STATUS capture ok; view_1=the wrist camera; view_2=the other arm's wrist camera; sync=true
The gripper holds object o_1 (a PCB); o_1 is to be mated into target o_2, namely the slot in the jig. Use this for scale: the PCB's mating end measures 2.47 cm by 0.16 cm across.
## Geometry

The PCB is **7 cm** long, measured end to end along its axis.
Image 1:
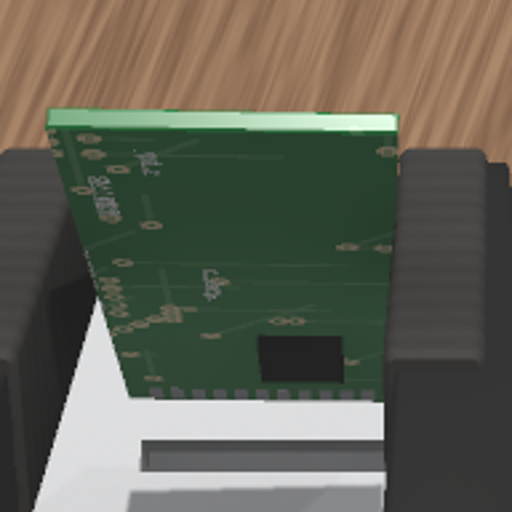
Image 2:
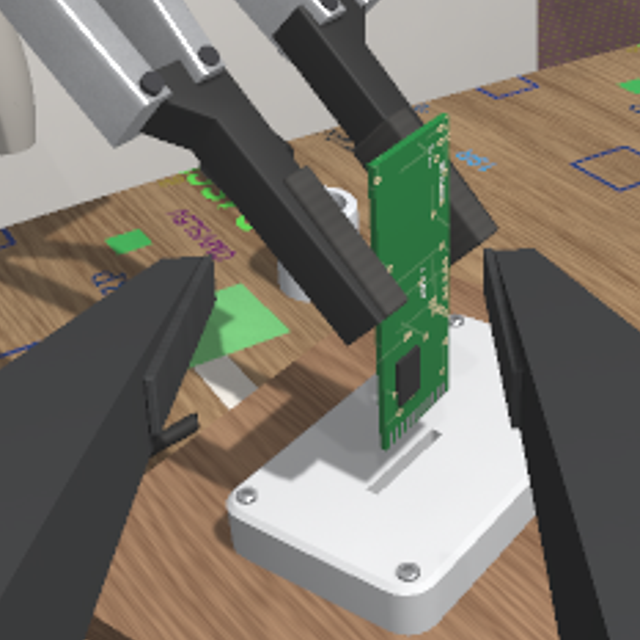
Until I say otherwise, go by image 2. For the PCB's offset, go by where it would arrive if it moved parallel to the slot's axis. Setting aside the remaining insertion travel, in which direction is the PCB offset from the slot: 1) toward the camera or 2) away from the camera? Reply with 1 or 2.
1
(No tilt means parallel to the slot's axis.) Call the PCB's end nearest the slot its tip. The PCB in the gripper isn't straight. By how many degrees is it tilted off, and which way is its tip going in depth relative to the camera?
4.1°, tip away from the camera
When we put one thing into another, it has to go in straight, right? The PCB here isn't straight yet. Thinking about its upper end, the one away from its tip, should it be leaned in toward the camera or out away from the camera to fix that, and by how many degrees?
Out away from the camera, 4.1 degrees.
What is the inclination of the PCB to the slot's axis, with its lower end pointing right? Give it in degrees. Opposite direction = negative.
-0.8
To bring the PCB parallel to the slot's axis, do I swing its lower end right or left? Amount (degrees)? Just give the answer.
Right, 0.8 degrees
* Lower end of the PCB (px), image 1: (259, 393)
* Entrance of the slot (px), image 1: (271, 455)
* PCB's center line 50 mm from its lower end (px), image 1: (236, 215)
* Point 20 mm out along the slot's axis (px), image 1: (253, 412)
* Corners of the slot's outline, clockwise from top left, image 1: (141, 440), (402, 440), (402, 471), (139, 471)
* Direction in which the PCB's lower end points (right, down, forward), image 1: [-0.05, 0.44, 0.90]
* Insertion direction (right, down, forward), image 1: [0.00, 0.39, 0.92]
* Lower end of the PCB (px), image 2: (415, 418)
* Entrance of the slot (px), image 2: (405, 461)
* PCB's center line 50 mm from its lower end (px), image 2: (411, 226)
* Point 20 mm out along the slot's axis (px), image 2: (402, 390)
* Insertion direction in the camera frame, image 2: [0.05, 0.85, 0.52]
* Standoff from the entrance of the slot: 13.4 mm
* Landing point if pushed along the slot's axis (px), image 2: (417, 465)
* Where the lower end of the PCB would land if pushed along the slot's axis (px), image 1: (271, 422)
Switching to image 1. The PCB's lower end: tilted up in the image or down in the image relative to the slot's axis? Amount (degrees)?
Down, 3.1 degrees
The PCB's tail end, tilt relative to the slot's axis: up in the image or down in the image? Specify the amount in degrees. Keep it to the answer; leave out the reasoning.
Up, 3.1 degrees
